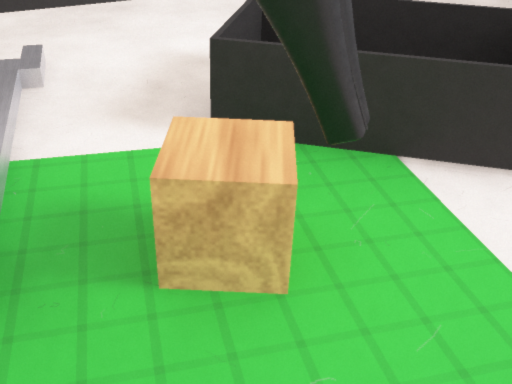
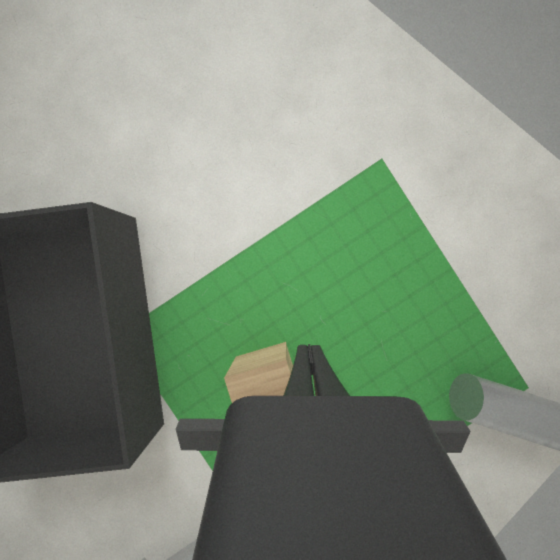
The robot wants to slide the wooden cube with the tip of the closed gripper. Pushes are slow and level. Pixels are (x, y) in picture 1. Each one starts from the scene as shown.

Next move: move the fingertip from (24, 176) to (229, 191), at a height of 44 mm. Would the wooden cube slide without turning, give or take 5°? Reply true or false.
false

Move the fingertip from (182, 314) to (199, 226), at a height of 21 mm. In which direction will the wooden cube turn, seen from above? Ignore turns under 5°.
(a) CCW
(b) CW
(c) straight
b

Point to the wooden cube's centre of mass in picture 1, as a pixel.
(228, 201)

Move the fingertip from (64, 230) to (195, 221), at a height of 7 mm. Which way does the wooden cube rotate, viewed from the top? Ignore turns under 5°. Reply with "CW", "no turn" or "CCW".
CW

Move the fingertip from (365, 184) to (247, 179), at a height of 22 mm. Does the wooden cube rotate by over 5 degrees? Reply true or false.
true

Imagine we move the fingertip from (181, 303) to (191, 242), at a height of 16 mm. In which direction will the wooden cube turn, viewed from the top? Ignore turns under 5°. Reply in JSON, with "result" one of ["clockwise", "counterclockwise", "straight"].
{"result": "clockwise"}

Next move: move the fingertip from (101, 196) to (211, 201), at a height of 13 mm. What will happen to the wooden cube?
It slides, and turns clockwise by about 25° (seen from above).

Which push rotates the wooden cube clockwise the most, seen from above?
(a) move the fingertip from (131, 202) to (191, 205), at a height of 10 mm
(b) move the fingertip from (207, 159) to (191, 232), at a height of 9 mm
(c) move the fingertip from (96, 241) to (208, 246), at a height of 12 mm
(a)
